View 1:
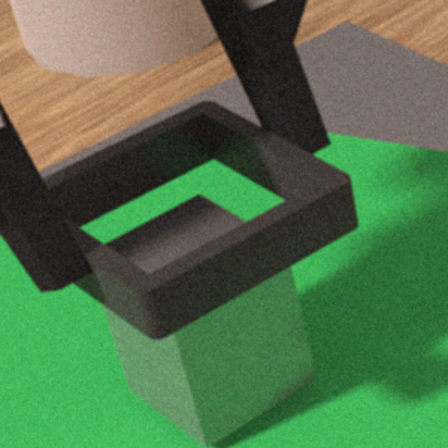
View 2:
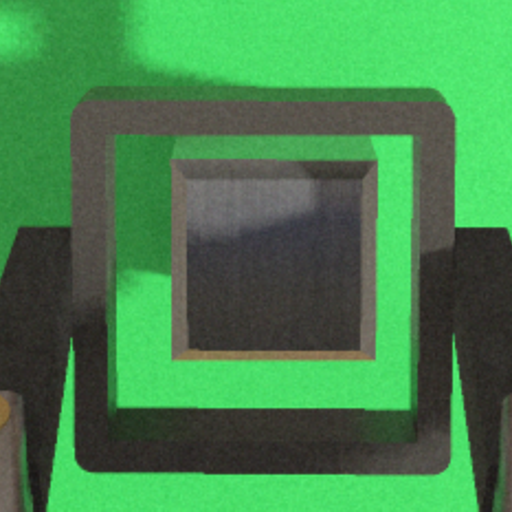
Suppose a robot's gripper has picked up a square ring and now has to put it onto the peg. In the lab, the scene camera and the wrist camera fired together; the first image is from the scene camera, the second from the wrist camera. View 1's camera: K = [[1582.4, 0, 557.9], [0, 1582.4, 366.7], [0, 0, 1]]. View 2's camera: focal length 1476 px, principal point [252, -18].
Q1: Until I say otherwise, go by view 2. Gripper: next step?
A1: It's lined up and straight, so slide it straight on.
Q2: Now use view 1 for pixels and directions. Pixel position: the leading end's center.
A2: [190, 235]
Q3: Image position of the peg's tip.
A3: [183, 240]
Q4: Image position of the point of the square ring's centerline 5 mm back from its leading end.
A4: [184, 211]
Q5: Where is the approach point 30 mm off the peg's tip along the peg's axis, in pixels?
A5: [141, 86]
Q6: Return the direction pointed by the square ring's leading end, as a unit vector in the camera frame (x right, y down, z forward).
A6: [0.06, 0.77, 0.63]
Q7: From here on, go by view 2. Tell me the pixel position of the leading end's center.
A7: [263, 264]
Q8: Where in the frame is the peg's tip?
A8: [274, 265]
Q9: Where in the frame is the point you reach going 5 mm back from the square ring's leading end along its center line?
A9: [262, 277]
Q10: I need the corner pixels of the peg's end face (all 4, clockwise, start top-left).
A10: [186, 179], [362, 180], [360, 350], [187, 350]
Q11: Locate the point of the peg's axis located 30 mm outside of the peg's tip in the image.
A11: [276, 355]
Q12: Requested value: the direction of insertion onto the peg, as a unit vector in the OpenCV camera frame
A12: [0.01, -0.10, 0.99]
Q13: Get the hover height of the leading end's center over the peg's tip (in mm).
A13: 0.4 mm
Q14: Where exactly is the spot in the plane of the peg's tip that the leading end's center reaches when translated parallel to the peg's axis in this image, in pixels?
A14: [263, 263]
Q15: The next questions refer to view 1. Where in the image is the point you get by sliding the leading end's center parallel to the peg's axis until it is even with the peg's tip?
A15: [190, 237]
